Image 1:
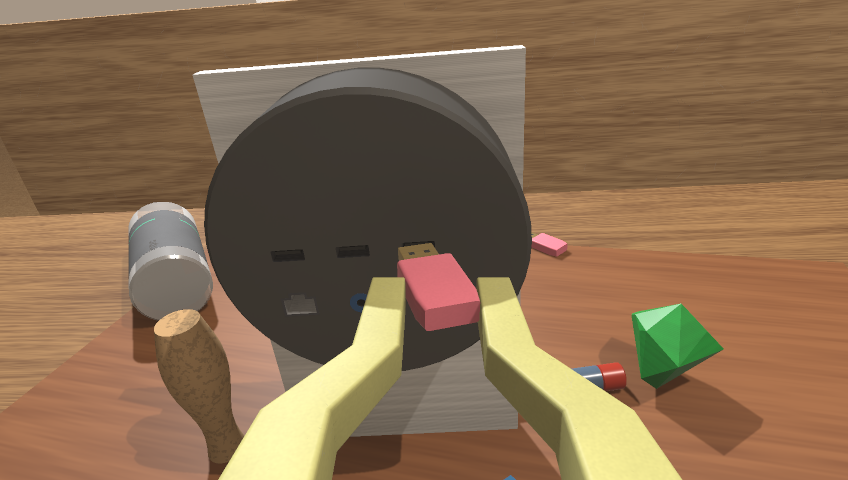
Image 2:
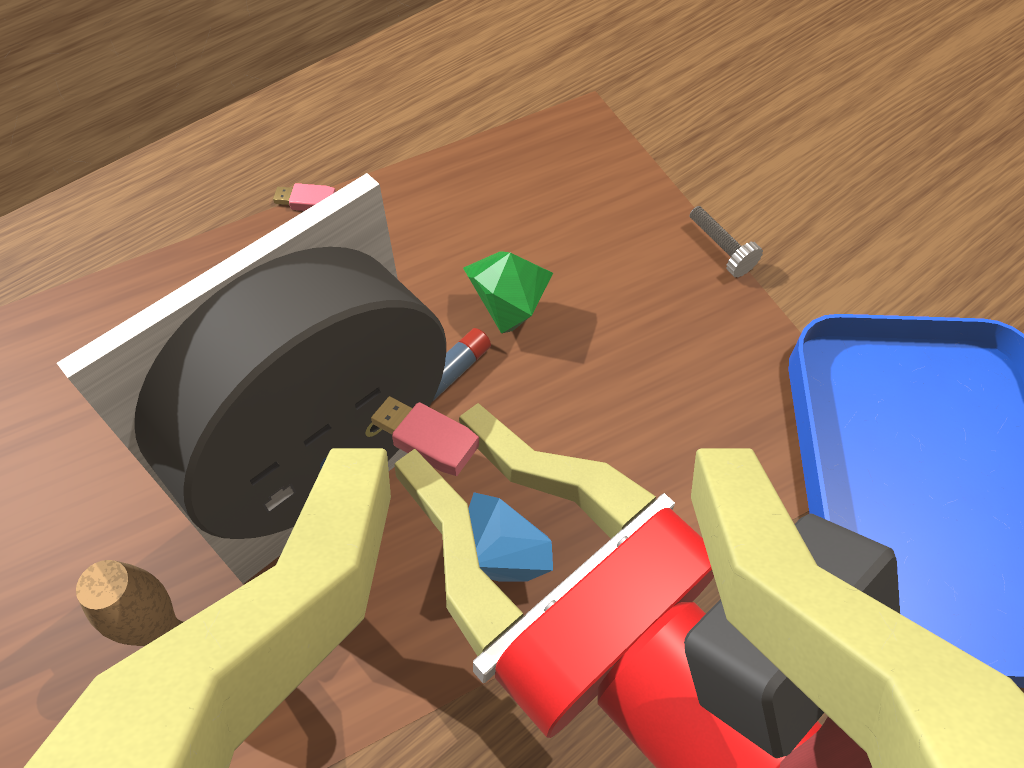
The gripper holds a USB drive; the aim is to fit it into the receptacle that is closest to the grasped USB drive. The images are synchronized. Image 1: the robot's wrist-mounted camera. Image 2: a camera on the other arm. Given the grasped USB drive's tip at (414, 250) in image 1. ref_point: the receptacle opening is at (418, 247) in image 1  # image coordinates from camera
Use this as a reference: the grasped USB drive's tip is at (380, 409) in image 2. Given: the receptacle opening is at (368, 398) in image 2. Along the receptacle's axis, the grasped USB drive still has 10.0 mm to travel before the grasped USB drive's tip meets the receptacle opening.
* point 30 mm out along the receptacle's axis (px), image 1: (416, 295)
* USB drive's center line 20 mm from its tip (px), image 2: (423, 432)
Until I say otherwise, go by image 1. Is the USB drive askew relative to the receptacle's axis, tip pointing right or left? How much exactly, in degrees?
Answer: 16 deg left
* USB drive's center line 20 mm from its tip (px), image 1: (431, 279)
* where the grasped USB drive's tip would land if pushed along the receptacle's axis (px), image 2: (364, 393)
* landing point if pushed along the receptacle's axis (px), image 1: (415, 236)
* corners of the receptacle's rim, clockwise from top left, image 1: (401, 242), (434, 240), (435, 252), (402, 254)
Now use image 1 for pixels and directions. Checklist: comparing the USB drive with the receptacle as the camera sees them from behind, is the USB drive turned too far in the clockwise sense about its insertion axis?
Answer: Yes
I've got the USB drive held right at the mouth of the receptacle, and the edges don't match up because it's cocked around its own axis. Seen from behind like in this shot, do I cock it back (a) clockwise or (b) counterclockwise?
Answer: b
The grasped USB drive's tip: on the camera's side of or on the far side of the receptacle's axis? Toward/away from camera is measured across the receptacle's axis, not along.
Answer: camera's side
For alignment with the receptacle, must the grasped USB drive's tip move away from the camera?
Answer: yes
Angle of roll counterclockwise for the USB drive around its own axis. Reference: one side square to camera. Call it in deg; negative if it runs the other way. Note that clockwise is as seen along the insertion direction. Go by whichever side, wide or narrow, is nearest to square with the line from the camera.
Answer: -25
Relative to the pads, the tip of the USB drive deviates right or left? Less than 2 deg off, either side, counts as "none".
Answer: left
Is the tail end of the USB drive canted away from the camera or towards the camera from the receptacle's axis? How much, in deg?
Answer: 3 deg towards
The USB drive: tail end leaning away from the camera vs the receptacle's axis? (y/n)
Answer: no
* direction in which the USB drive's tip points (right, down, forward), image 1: [-0.28, -0.43, 0.86]
